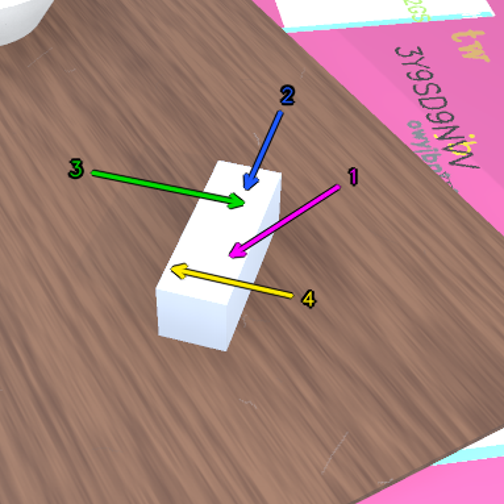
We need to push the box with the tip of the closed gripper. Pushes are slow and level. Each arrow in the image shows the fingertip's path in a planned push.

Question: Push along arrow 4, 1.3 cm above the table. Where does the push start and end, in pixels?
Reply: From (291, 295) to (173, 269)

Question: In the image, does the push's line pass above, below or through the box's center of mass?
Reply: Below it

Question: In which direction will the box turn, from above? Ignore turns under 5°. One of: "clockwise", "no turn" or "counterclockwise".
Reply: clockwise
